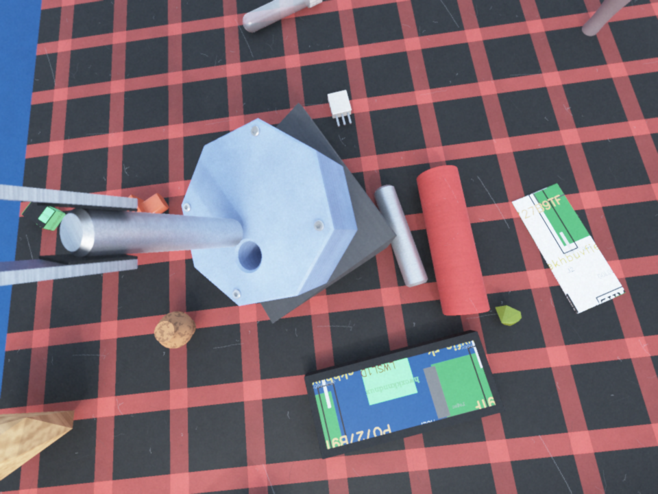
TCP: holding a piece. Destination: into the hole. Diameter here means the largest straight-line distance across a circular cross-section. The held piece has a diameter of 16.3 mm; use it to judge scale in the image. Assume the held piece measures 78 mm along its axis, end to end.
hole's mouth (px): (248, 255)
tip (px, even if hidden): (233, 232)
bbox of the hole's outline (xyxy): [236, 241, 260, 270]
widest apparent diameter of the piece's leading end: 21 px
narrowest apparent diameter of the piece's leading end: 17 px
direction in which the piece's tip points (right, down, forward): [0.36, -0.05, 0.93]
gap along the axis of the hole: 3.4 mm
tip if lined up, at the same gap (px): (244, 256)
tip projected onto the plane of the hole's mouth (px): (237, 232)
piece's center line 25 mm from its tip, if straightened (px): (198, 233)

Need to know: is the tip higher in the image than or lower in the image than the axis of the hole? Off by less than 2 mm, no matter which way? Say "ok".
higher

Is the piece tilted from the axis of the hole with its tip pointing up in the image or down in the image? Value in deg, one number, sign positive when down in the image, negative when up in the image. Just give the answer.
0

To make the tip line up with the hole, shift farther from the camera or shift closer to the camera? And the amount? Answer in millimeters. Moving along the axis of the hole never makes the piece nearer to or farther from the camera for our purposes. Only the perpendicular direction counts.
6.3 mm closer

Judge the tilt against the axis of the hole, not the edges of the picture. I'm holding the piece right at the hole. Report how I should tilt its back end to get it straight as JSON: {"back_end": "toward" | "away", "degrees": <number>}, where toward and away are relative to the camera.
{"back_end": "away", "degrees": 2}

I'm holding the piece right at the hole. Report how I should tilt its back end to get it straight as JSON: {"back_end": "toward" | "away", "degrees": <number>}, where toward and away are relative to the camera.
{"back_end": "away", "degrees": 2}
